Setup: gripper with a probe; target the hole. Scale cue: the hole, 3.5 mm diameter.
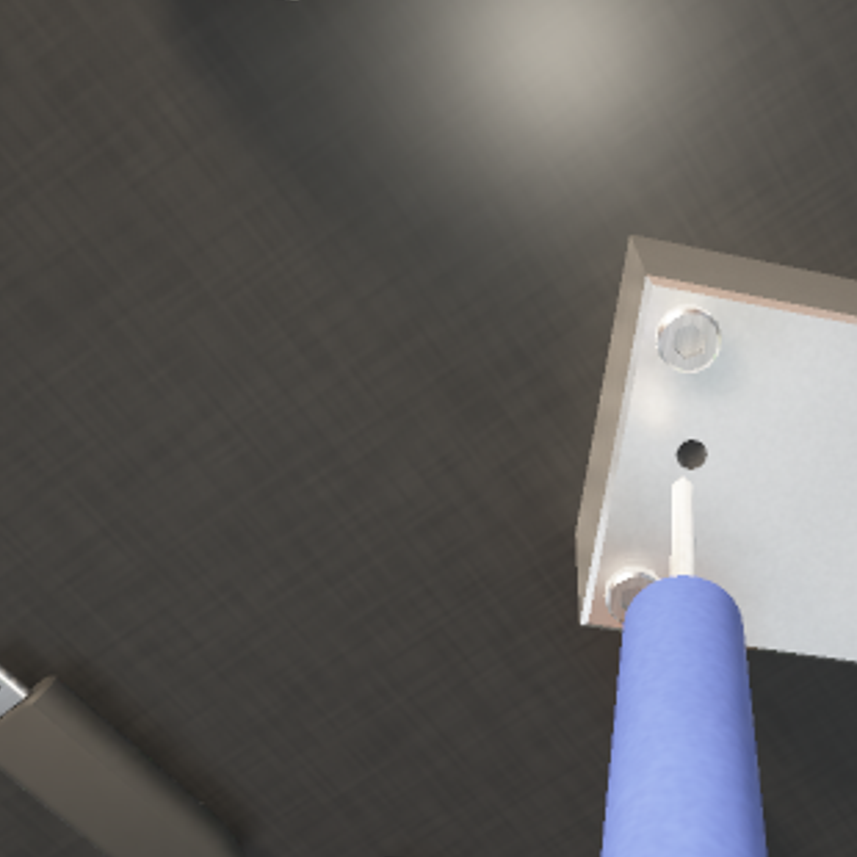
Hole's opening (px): (691, 454)
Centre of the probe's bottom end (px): (682, 478)
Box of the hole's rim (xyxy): [676, 439, 707, 469]
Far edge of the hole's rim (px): (696, 468)
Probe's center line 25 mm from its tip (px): (683, 577)
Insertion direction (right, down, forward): [-0.11, -0.42, 0.90]
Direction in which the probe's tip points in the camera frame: [-0.01, -0.44, 0.90]
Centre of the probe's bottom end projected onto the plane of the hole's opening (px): (675, 452)

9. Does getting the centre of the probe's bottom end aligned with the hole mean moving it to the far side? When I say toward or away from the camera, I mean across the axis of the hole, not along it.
Yes

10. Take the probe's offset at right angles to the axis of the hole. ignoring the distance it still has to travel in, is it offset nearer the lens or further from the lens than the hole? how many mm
nearer the lens, 0.8 mm

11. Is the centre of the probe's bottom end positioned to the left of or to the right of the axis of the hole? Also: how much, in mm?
1.7 mm left

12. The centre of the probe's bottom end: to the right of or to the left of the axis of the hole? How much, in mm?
1.7 mm left

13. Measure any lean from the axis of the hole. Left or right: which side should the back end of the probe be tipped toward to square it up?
Right

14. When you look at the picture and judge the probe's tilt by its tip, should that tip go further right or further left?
The tip should go further left.
